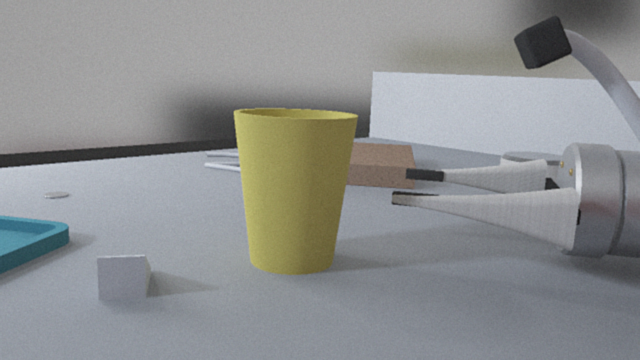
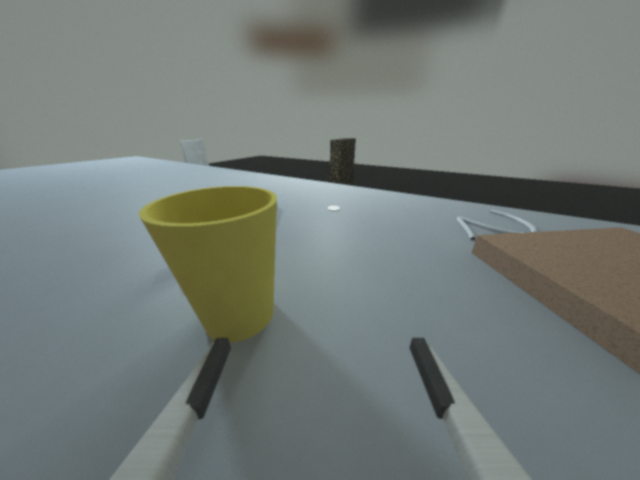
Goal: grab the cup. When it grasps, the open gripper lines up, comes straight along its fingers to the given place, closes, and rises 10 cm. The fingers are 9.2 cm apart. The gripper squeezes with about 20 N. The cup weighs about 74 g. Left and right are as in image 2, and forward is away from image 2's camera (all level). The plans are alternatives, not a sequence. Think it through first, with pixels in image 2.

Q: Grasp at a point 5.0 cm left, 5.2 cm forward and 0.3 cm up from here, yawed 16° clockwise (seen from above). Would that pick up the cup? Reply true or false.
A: Open fingertips: (196, 266) and (312, 287)
Their height above the table: 4.9 cm
Way in: a finger hits the cup at (176, 275).
Answer: false

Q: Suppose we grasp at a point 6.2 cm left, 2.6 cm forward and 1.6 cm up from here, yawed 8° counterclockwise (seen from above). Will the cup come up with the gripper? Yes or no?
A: Open fingertips: (127, 292) and (293, 277)
Their height above the table: 6.2 cm
Way in: clear.
Between the pads: nothing. They close 0.2 cm short of it.
Answer: No
